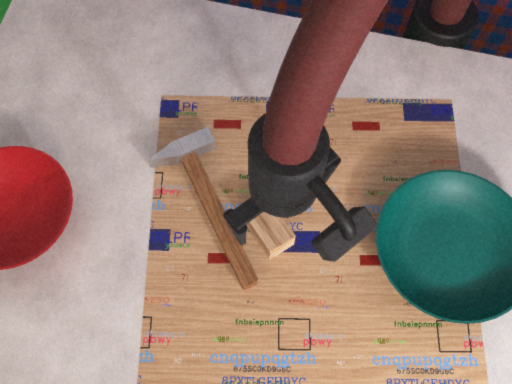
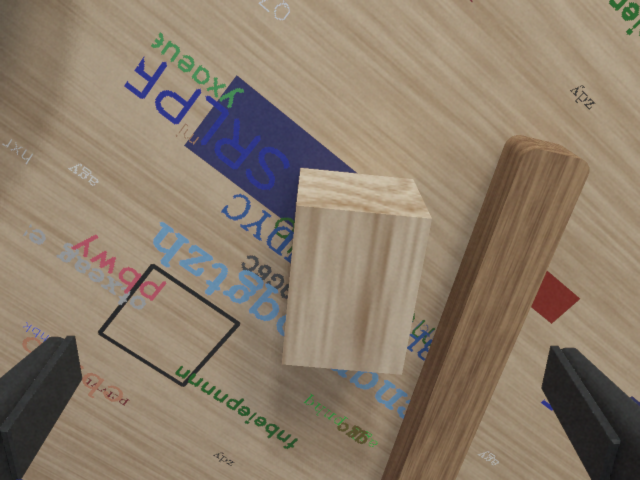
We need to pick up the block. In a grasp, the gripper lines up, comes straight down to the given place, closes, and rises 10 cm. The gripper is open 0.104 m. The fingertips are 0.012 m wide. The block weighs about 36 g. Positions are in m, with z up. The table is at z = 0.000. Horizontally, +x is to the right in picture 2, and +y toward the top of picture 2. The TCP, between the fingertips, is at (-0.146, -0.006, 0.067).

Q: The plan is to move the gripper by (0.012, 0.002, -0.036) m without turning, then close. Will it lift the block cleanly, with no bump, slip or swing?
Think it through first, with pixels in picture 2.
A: Open fingertips: (171, 274) and (543, 282)
Their height above the table: 0.031 m
Way in: clear.
The fingers overlap it by 0.003 m from their tips.
Width at the pads: 0.035 m
Once gripped, the pads press on it head-on.
Weight: about 36 g
Center of mass: (349, 268), 0.004 m horizontally from the middle of where it's gripped
The pads can hold that.
Answer: Yes.
